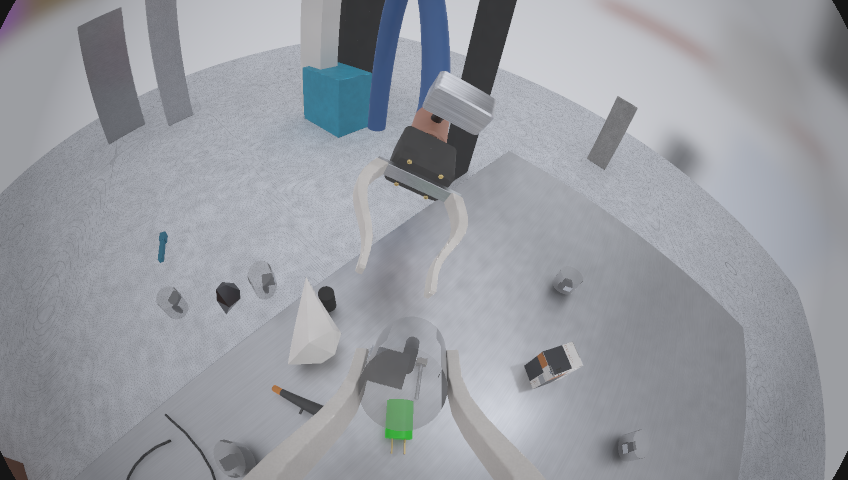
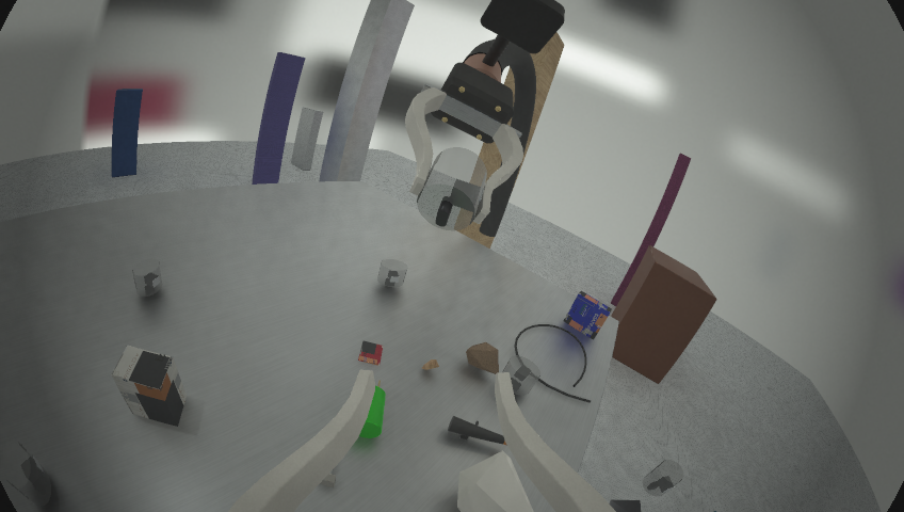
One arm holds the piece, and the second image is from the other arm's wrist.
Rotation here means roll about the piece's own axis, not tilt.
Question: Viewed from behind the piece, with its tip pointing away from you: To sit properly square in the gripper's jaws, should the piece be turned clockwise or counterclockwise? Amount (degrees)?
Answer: Counterclockwise, 14°
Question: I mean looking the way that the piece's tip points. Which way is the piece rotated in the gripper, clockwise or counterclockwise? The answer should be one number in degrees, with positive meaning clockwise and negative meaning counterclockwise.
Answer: 14
